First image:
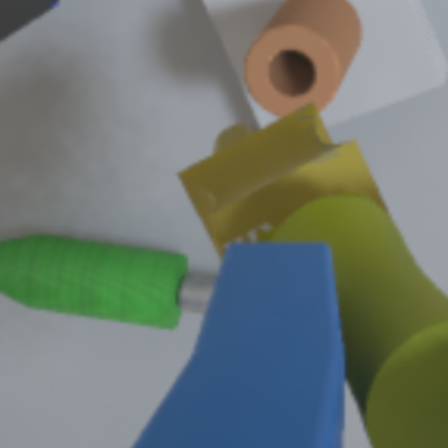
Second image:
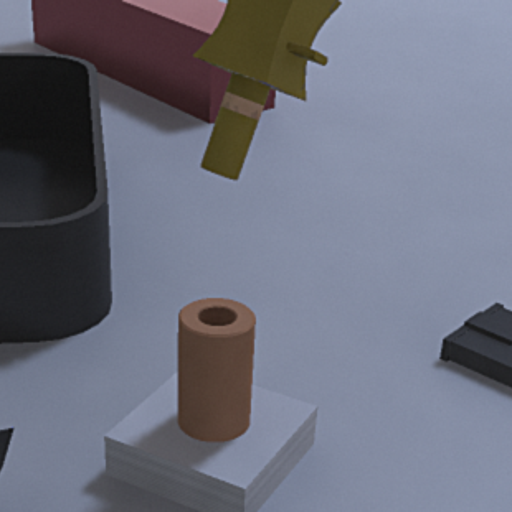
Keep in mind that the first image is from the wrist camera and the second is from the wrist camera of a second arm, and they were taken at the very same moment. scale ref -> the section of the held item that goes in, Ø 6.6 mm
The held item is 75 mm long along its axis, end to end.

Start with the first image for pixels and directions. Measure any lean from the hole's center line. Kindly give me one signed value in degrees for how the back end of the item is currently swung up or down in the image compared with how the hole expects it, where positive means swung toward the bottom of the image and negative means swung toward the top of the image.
-3°

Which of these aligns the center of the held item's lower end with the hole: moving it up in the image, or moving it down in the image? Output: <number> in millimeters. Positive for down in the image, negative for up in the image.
-1.6

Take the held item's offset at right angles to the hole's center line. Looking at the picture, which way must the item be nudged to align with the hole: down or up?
Up

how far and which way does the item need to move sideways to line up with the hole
1.7 mm right

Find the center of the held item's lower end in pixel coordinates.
x=238, y=148

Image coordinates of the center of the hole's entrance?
x=291, y=73

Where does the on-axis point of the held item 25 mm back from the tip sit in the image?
x=289, y=209

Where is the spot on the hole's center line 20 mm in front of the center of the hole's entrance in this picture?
x=264, y=117

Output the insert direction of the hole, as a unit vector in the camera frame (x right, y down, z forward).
[0.19, -0.30, 0.93]

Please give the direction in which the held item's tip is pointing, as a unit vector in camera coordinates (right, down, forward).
[-0.24, -0.24, 0.94]

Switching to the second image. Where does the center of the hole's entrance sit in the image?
x=217, y=315

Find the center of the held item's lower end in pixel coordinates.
x=218, y=173

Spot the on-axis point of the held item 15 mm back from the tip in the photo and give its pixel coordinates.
x=250, y=83

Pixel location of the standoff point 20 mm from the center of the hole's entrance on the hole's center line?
x=220, y=213

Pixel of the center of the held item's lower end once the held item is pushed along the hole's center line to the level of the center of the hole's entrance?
x=214, y=322

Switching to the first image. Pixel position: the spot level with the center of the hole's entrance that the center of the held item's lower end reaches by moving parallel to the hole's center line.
x=279, y=83

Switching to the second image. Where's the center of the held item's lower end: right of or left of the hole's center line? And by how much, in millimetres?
Left, 0.4 mm
